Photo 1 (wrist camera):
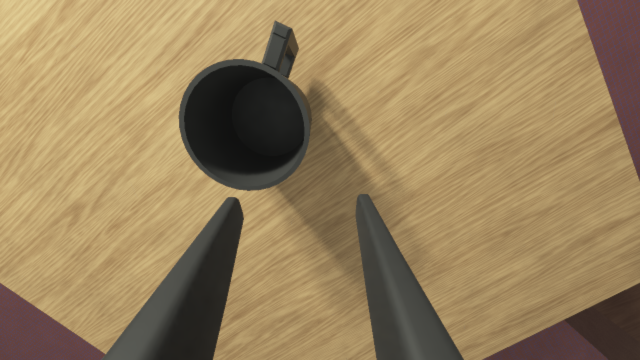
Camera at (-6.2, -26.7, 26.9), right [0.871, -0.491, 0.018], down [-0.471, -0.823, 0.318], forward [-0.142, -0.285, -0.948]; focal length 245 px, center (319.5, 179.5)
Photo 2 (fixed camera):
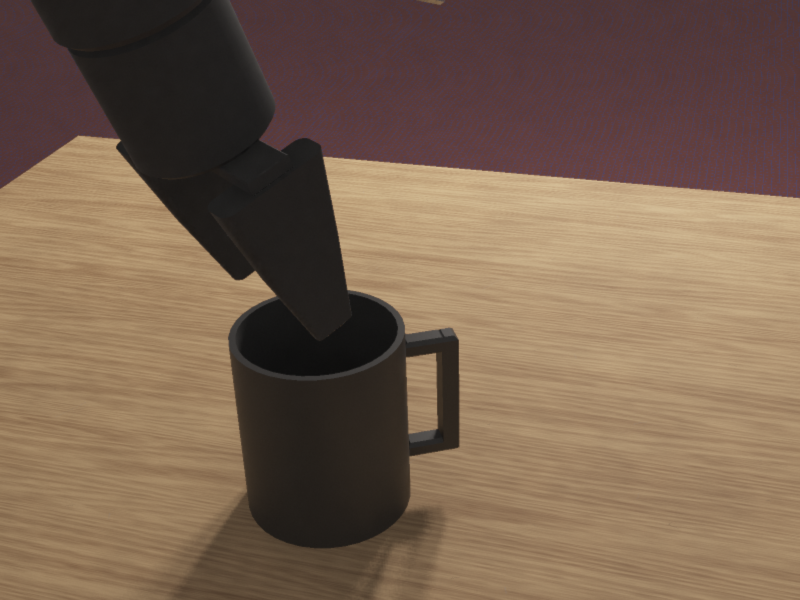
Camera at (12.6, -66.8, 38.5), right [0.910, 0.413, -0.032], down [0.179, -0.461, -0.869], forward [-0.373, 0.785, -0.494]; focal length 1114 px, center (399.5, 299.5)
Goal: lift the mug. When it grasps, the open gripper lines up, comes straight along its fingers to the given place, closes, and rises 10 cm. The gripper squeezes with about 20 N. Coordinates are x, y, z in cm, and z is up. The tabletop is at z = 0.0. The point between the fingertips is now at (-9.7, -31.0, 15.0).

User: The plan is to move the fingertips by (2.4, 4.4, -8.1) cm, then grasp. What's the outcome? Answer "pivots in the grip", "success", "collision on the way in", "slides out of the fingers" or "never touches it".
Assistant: success

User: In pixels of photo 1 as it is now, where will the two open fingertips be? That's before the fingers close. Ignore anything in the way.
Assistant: (264, 104) and (342, 103)
